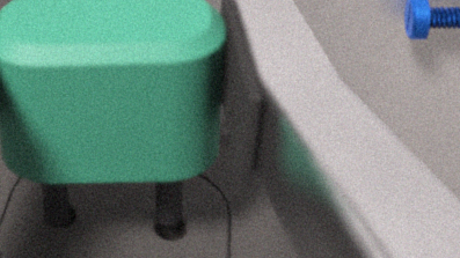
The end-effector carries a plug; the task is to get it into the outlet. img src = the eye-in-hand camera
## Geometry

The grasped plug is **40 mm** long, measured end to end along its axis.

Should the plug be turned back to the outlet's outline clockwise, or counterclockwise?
clockwise
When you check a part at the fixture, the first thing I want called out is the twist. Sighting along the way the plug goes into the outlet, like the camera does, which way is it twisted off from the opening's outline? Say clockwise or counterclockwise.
counterclockwise
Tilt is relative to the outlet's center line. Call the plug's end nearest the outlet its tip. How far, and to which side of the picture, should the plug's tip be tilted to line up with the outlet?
2° to the left
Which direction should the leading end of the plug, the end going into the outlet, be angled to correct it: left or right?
left
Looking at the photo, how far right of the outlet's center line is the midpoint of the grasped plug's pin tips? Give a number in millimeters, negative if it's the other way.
-0.4
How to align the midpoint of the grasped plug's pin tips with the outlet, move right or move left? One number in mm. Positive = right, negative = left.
0.4
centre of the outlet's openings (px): (115, 220)
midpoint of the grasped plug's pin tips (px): (113, 218)
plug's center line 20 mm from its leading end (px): (109, 126)
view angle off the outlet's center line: 44°
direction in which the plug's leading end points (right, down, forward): [0.05, 0.86, 0.51]
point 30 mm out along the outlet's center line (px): (117, 77)
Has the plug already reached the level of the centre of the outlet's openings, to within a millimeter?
yes
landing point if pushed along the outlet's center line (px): (112, 221)
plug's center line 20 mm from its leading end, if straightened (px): (114, 126)
